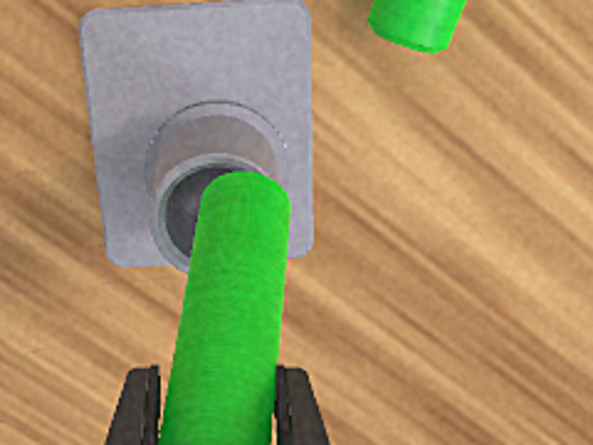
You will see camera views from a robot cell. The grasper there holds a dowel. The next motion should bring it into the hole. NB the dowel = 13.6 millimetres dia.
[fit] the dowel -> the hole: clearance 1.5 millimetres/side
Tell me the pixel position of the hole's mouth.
(217, 220)

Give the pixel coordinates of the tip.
(246, 201)

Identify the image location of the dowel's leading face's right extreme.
(283, 202)

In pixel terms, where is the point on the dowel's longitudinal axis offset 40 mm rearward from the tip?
(218, 416)

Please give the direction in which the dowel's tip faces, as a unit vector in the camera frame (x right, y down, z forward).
[0.11, -0.75, 0.65]

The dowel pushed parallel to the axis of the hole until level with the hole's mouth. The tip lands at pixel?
(246, 194)

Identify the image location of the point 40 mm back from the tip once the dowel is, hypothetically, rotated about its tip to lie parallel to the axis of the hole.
(255, 328)

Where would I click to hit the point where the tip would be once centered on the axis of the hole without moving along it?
(217, 227)

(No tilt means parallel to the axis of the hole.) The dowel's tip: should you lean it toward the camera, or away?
away

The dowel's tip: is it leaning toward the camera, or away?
toward

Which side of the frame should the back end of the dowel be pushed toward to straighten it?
Right

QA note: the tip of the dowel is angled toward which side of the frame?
Right

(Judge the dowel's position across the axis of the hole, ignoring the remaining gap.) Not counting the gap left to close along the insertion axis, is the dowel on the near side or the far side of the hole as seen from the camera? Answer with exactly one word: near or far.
near

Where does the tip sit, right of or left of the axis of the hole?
right

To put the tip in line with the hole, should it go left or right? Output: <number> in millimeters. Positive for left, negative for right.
+4.6
